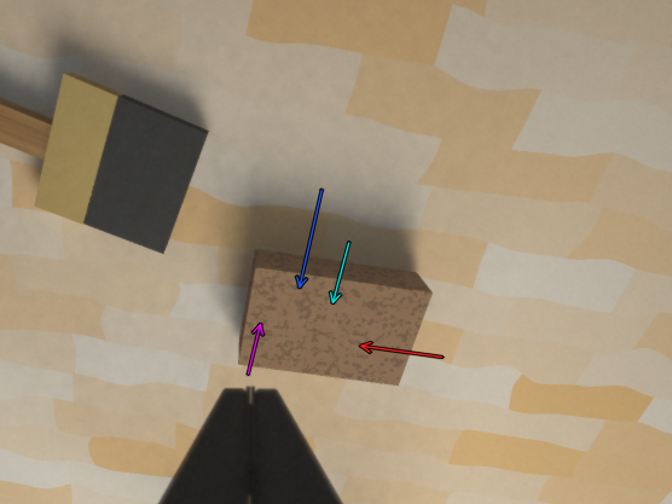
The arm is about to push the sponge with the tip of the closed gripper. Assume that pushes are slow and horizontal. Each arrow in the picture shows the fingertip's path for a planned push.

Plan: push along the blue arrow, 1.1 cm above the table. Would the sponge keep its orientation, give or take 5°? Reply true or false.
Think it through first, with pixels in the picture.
The push goes from (321, 189) to (299, 287).
In the picture, it goes mostly down.
The center of mass is at (327, 318).
The push's line passes left of the center of mass.
Pushing down, left of the center of mass, turns it counterclockwise.
Answer: false
